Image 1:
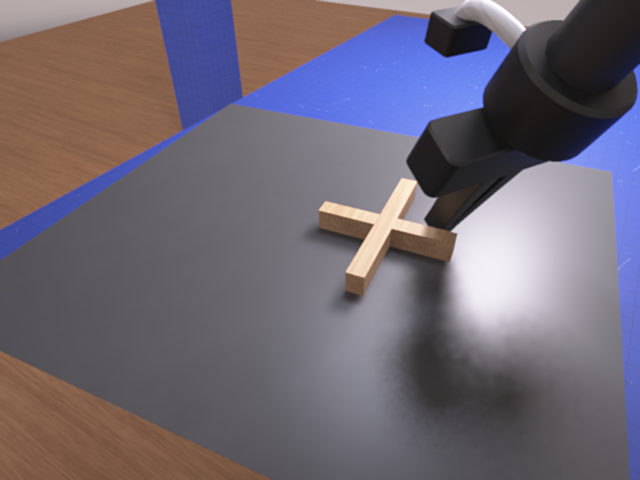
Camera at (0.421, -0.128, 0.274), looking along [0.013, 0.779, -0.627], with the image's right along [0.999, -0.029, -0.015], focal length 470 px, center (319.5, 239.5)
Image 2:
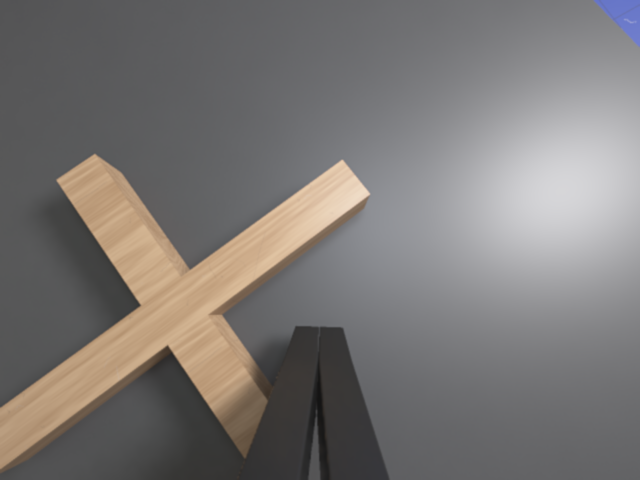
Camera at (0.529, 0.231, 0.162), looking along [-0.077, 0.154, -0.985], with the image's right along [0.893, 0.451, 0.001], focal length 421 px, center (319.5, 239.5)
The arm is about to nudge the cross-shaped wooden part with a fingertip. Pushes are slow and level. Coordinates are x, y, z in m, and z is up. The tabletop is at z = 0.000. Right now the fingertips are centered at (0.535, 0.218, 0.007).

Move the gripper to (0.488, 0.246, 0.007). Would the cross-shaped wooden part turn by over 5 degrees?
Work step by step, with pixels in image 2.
The push goes from (318, 353) to (239, 228).
In image 2, it goes mostly up.
The center of mass is at (184, 310).
The push's line passes right of the center of mass.
Pushing up, right of the center of mass, turns it counterclockwise.
Answer: Yes.

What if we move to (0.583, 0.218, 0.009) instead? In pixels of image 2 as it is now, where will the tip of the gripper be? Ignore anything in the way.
(441, 418)

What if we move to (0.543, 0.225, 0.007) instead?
(344, 347)
